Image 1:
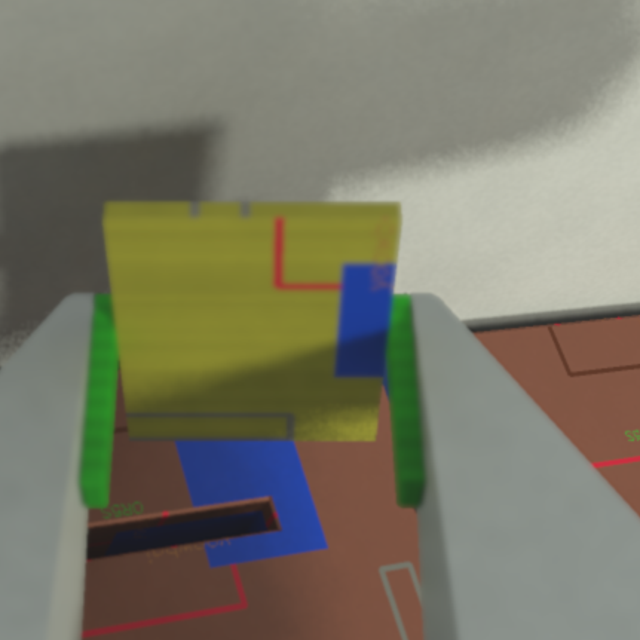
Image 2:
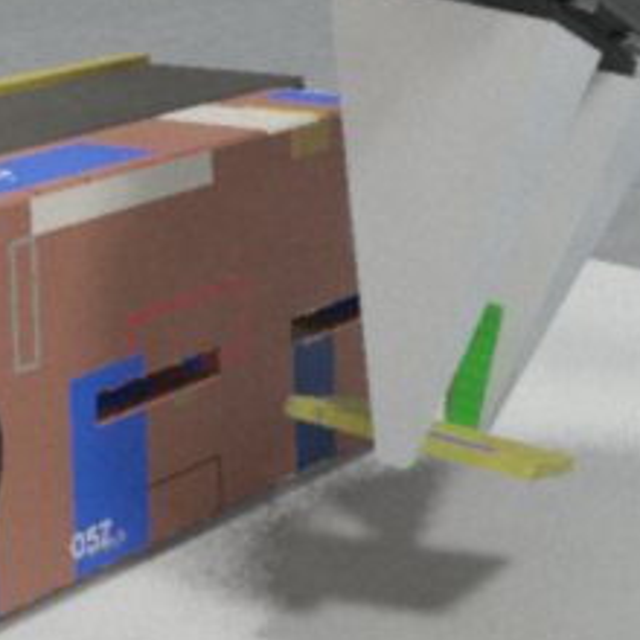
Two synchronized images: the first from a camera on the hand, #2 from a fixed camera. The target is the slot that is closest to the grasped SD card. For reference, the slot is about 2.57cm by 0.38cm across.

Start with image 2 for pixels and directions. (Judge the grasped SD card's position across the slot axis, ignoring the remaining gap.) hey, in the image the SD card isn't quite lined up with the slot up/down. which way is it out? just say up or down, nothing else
up
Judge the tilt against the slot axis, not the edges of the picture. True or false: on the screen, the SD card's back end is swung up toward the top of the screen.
False
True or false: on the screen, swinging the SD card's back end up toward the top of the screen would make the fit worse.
False
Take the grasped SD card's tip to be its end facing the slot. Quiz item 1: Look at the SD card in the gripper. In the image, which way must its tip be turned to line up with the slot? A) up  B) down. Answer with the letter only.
B
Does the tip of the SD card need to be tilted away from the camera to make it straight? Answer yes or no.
yes
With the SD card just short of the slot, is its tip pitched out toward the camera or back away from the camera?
Out toward the camera
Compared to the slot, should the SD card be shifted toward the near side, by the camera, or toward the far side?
Toward the far side, 2 mm.
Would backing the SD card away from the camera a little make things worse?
No
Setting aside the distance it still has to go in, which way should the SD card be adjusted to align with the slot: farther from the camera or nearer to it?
Farther
